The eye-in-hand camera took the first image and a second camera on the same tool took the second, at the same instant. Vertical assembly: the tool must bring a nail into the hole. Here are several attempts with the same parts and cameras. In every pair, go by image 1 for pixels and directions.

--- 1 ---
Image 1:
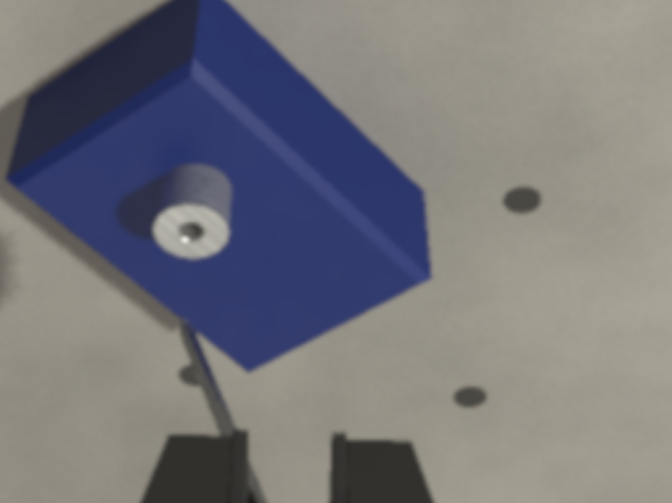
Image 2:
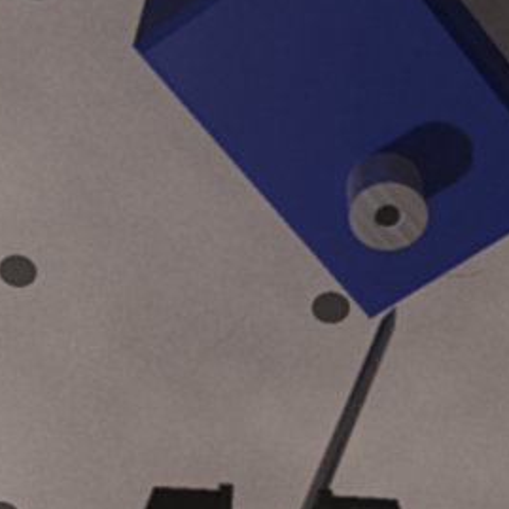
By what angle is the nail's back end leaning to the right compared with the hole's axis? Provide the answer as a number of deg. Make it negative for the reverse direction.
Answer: +18
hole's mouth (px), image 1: (191, 231)
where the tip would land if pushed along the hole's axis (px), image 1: (191, 219)
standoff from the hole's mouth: 17.8 mm

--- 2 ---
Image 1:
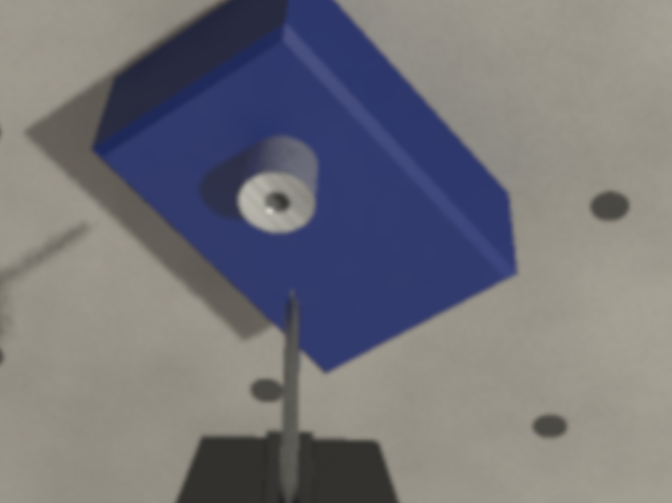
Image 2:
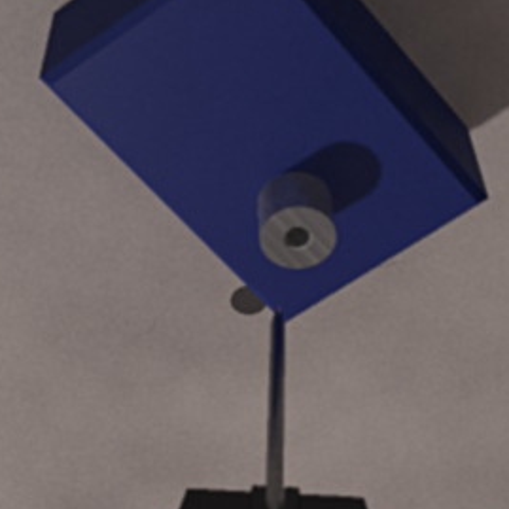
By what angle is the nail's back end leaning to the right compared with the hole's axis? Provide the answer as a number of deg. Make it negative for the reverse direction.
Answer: +3
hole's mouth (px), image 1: (276, 202)
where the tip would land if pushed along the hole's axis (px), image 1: (300, 210)
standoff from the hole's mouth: 16.2 mm

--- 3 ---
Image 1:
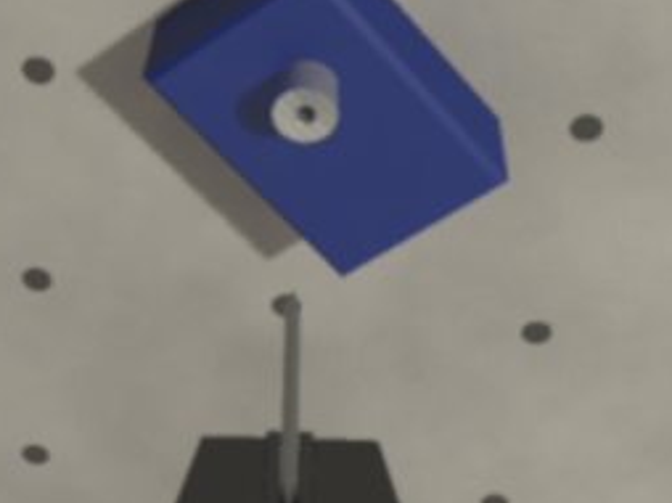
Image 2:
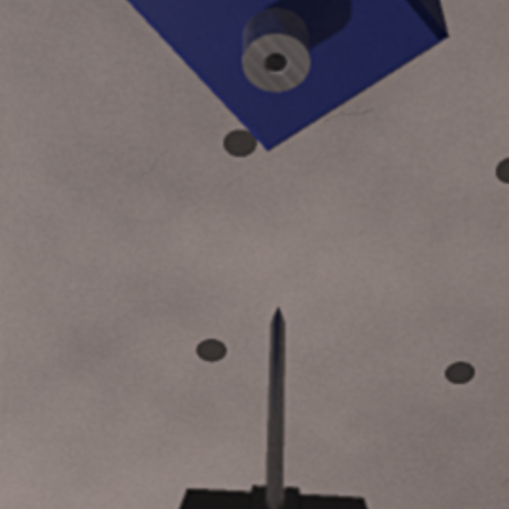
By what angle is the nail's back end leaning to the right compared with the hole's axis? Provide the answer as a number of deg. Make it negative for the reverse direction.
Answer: +2
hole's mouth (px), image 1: (305, 115)
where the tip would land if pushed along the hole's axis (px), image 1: (305, 81)
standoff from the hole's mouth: 49.9 mm
